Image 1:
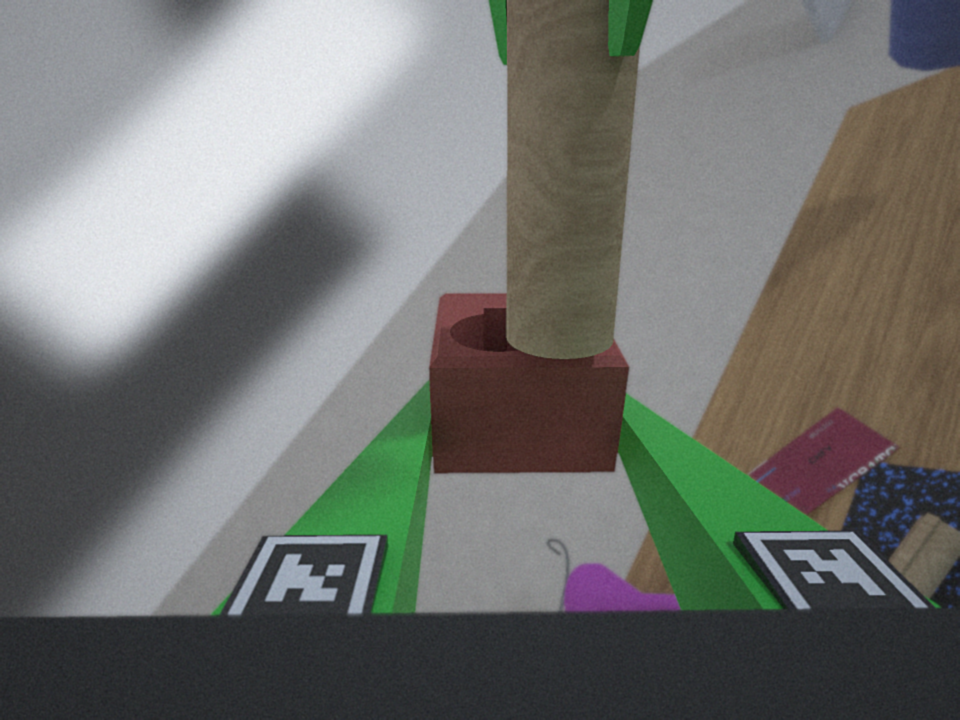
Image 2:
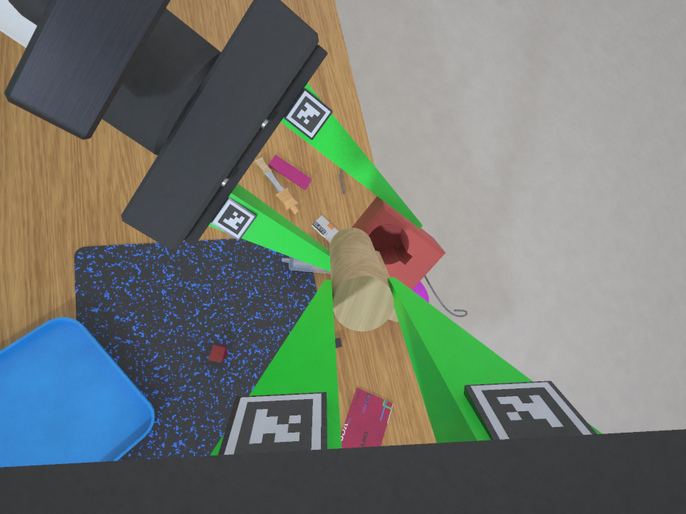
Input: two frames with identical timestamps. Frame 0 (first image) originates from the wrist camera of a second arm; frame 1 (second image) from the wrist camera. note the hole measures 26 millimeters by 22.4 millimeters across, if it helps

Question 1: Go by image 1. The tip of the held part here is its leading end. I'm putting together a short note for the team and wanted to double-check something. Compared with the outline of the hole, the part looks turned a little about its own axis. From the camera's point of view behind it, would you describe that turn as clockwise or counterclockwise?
Counterclockwise

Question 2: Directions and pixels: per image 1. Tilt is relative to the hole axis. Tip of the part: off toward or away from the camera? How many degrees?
Toward, 2°

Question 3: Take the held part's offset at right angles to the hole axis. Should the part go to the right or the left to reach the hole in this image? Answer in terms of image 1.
The left

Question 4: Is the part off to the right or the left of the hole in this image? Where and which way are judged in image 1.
The right

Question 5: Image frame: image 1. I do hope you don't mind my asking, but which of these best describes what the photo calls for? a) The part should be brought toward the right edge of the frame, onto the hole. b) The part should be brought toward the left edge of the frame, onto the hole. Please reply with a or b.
b

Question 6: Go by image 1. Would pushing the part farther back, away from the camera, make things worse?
No

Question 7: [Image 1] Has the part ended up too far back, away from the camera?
No

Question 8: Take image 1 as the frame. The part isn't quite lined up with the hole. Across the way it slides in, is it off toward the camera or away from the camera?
toward
